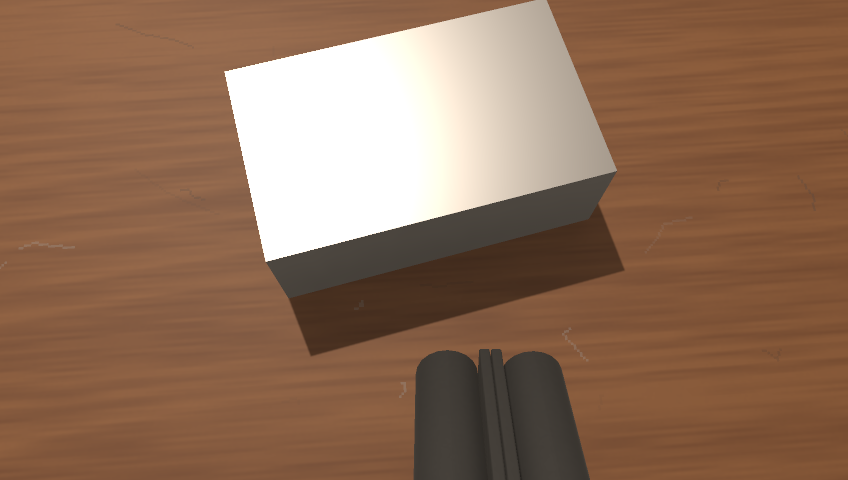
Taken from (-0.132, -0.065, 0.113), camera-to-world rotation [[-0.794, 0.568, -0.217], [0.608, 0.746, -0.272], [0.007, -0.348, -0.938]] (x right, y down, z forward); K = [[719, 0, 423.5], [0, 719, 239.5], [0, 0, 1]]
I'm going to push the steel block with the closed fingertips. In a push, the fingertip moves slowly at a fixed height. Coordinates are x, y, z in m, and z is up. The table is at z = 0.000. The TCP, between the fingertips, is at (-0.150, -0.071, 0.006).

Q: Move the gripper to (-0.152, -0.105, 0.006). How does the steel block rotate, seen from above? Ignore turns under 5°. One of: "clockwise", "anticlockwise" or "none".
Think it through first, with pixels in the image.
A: The push goes from (487, 389) to (369, 210).
In the image, it goes mostly up.
The center of mass is at (416, 149). Projected to the push's height, it's at (416, 159).
The push's line passes left of the center of mass.
Pushing up, left of the center of mass, turns it clockwise.
Answer: clockwise
